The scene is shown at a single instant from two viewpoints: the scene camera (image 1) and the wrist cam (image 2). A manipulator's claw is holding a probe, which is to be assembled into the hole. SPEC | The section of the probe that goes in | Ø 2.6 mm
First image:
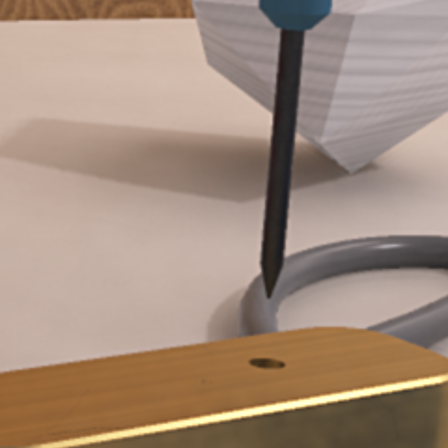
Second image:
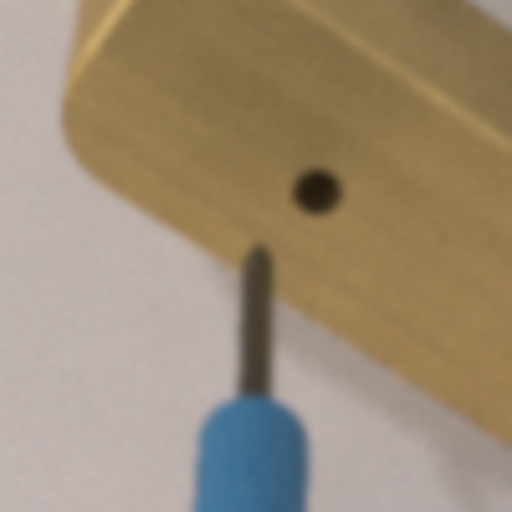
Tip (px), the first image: (268, 298)
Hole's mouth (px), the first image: (267, 363)
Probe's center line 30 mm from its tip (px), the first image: (293, 29)
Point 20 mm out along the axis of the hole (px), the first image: (283, 184)
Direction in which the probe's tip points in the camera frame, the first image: [-0.05, 0.97, 0.25]
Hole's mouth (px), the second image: (317, 192)
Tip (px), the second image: (259, 243)
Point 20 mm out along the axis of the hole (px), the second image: (317, 306)
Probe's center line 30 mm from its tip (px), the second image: (253, 430)
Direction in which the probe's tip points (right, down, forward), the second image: [0.06, -0.58, 0.81]
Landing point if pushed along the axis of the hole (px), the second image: (260, 209)
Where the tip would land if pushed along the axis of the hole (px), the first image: (263, 351)

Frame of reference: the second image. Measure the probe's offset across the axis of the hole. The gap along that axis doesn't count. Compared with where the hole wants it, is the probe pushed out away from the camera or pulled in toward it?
Pushed out

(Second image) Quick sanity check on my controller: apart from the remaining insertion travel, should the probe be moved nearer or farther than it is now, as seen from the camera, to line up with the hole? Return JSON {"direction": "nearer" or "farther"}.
{"direction": "nearer"}
